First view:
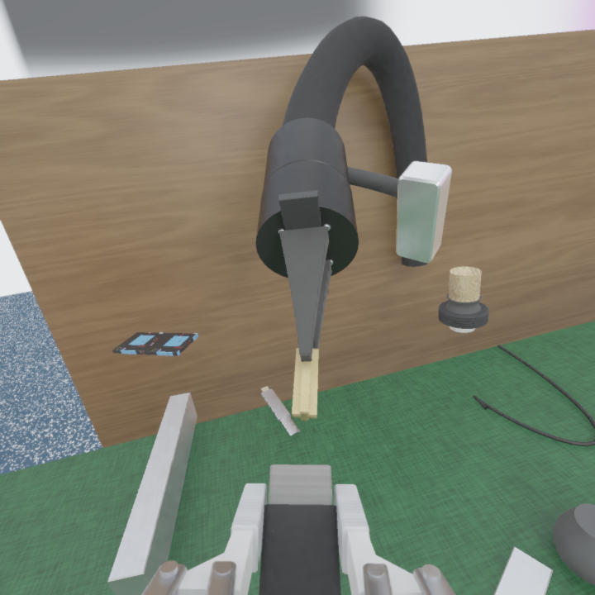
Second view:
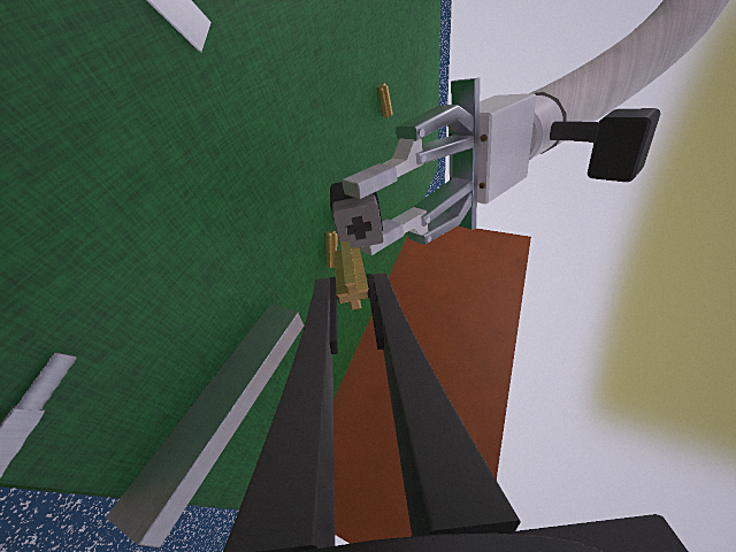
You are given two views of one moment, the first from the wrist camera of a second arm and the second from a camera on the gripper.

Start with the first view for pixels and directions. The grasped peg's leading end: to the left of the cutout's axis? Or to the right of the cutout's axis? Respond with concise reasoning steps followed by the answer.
Tip at (304, 417), cutout at (300, 471)
Gap along the axis ≈ 26.1 mm
Pushed straight in, it lands at (304, 474)
Its miss has a component of 3.7 px right
Scale that way ≈ 2.24 px/mm
Offset = 3.7 / 2.24 = 1.7 mm
Answer: Right
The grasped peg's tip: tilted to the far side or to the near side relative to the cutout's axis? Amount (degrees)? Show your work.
Tip at (304, 417)
30 mm back along its center line: (306, 362)
If it were straight, that would be at (304, 363)
The difference has a component of 1.0 px to the near side
At about 0.84 px/mm, that's 1.0 / 0.84 = 1.2 mm
Its rear end leans asin(1.2 / 30) = 2° that way, so its tip points to the far side
Answer: 2° to the far side
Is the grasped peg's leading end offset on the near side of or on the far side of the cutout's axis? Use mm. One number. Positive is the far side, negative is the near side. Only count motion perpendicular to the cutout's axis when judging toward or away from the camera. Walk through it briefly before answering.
The first view: tip at (304, 417), cutout at (300, 471)
The second view: tip at (347, 252), cutout at (358, 228)
Let g be the gap along the axis, d the offset away from the first view's camera, and s the offset to the right in the first view
s ≈ 1.6 mm
In the first view it looks 24.2 mm out along the axis: 0.98 g - 0.19 d = 24.2
In the second view it looks -7.4 mm across the axis (right is positive): -1.0 d - 0.05 s = -7.4
Solving: g = 26.1 mm, d = 7.3 mm
Answer: 7.3
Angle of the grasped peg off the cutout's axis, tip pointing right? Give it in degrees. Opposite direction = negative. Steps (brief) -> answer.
Tip at (304, 417)
30 mm back along its center line: (306, 362)
If it were straight, that would be at (304, 363)
The difference has a component of 2.7 px right
At about 1.8 px/mm, that's 2.7 / 1.8 = 1.5 mm
Its rear end leans asin(1.5 / 30) = 3° that way, so its tip points left
Answer: -3
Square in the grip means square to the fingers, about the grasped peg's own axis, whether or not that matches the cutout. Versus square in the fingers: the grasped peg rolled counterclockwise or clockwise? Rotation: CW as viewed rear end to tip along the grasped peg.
Counterclockwise
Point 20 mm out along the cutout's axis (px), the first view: (300, 424)
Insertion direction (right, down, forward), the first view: [-0.01, 0.79, -0.62]
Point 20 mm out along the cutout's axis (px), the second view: (361, 245)
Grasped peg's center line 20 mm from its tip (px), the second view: (350, 273)
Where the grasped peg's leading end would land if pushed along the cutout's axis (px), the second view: (345, 228)
